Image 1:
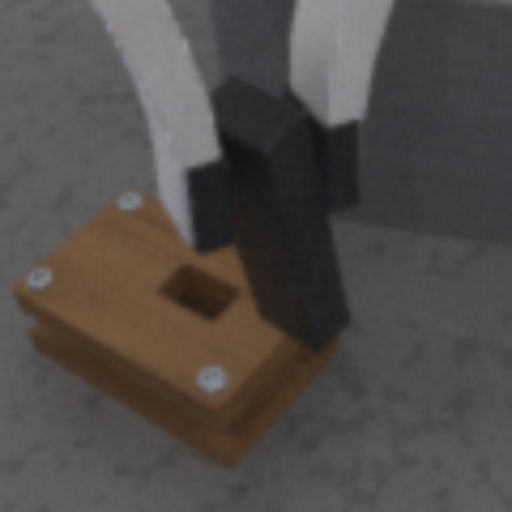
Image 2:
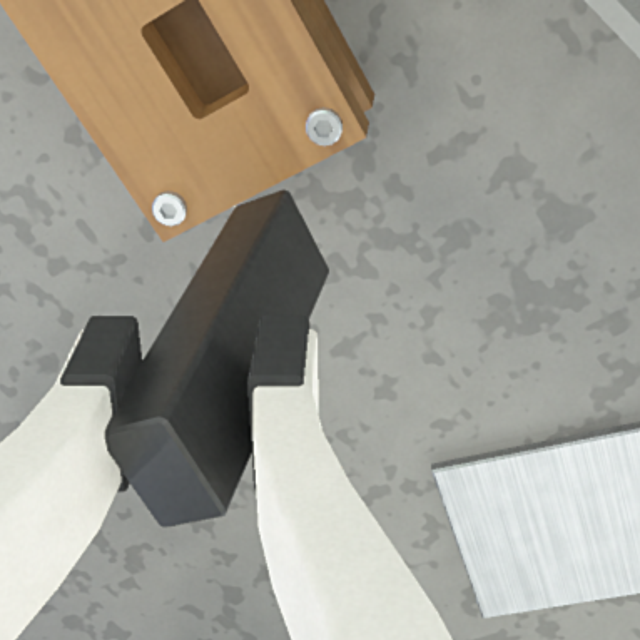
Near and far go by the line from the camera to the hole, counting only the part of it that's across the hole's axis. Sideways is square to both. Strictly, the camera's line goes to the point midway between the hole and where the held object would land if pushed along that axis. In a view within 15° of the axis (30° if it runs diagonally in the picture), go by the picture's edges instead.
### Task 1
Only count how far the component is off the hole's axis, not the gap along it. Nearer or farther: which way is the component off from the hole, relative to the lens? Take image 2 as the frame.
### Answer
Farther
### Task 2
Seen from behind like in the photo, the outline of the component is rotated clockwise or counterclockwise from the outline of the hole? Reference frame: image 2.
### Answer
clockwise
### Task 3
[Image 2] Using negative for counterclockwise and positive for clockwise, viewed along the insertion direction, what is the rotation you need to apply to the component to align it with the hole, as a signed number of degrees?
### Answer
-5°
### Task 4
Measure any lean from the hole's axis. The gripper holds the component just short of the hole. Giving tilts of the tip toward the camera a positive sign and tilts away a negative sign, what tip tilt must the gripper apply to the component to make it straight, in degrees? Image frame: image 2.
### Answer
-8°
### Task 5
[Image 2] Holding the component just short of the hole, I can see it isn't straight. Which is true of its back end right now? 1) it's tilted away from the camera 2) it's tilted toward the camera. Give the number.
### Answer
1
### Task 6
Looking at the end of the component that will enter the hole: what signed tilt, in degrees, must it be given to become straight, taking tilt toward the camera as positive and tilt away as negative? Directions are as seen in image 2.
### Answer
-8°
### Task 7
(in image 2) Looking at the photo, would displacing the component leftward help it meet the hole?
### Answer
Yes
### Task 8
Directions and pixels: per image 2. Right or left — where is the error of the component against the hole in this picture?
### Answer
Right
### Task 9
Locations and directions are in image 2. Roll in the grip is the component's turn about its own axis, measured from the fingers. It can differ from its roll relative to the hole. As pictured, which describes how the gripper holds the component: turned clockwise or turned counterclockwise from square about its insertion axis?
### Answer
It's held turned counterclockwise from square.
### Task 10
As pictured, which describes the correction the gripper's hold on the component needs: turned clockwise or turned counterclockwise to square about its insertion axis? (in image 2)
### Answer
It needs to be turned clockwise.
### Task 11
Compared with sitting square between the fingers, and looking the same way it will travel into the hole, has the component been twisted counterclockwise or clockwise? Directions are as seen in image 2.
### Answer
counterclockwise
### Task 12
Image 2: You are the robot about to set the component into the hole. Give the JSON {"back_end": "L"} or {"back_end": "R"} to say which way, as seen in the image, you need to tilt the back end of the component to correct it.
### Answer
{"back_end": "R"}
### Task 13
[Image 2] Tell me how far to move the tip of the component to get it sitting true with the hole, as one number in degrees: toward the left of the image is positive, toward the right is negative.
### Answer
4°
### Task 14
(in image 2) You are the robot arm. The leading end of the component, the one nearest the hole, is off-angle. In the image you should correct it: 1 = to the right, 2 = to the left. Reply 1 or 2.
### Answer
2
